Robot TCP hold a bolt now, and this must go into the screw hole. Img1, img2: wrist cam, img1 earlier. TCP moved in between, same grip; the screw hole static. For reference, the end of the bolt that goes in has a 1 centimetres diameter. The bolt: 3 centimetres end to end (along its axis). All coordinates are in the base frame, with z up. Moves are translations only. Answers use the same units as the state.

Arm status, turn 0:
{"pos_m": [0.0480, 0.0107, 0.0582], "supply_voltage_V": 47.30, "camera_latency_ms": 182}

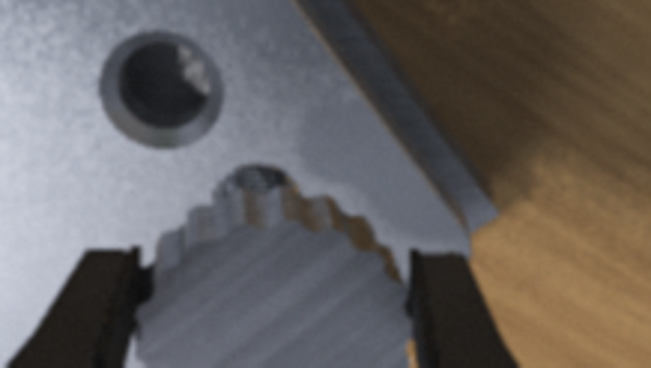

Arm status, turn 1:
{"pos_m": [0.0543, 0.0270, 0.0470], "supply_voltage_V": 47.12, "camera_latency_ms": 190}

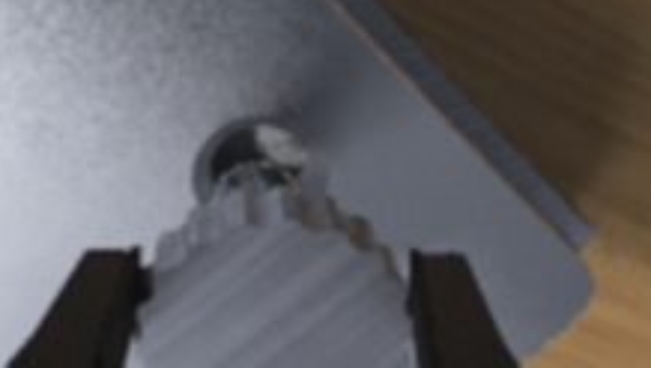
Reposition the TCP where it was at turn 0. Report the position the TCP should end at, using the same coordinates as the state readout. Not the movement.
[0.0480, 0.0107, 0.0582]
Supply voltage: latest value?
47.12 V
